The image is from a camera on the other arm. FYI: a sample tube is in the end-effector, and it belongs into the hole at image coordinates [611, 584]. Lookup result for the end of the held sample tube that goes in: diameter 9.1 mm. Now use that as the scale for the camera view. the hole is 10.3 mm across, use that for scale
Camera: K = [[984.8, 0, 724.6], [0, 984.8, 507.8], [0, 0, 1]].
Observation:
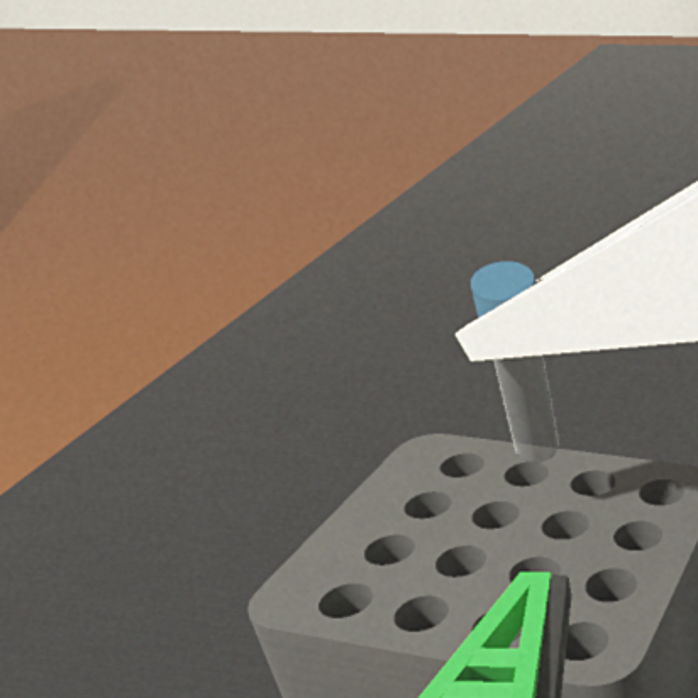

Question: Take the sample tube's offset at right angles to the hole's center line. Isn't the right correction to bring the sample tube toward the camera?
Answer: Yes
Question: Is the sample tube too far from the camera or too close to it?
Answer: Too far from the camera, by 27 mm.
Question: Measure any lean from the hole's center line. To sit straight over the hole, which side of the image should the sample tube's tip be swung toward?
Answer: Left
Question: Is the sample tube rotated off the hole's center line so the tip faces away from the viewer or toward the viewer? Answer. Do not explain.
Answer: Away
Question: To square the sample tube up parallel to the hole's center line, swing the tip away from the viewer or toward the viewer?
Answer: Toward
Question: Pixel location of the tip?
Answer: [537, 448]
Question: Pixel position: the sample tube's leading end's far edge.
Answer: [536, 434]
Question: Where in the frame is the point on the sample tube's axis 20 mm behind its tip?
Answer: [522, 376]
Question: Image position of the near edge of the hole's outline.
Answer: [614, 601]
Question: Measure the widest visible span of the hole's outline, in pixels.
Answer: 53
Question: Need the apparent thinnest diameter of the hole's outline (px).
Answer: 33
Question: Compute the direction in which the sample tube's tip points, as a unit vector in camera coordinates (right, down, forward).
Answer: [0.00, 0.64, 0.77]
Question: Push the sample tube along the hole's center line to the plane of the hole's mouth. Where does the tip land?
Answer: [548, 513]
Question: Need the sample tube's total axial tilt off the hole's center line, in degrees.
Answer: 14.0
